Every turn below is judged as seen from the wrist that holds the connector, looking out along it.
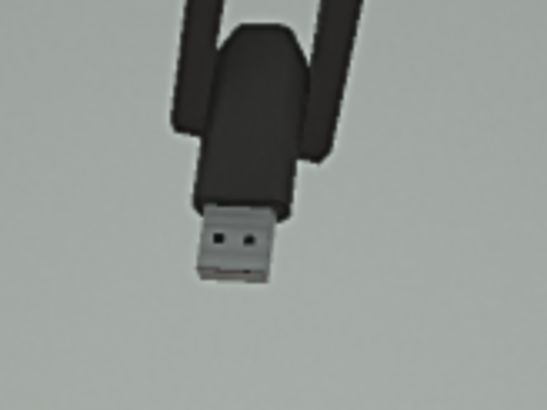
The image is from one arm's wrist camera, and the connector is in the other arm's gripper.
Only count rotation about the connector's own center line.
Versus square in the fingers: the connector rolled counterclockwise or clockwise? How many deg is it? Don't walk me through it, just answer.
Clockwise, 19 degrees
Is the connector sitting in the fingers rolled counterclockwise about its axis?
No
